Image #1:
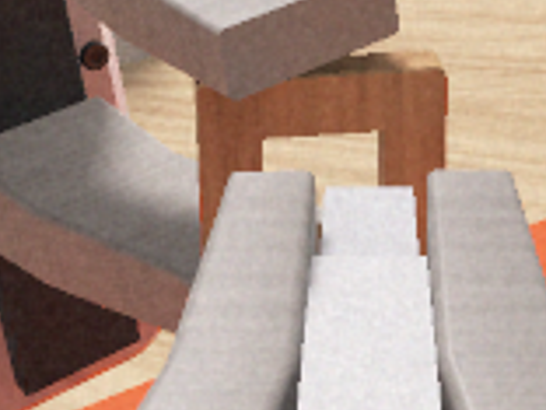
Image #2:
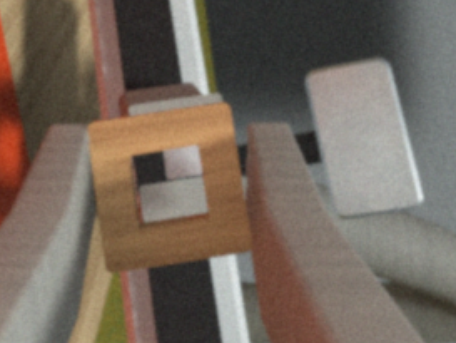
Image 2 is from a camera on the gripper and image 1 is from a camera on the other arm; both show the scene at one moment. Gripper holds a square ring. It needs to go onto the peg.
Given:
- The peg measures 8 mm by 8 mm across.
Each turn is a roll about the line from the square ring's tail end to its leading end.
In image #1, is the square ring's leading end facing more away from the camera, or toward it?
Toward
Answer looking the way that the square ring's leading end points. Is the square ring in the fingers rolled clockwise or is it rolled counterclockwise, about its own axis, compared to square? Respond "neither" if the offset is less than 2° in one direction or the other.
Counterclockwise
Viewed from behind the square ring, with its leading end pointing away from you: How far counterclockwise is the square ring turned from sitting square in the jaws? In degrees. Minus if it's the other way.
8
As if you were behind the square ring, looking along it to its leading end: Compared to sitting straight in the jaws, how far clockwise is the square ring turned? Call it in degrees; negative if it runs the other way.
-8
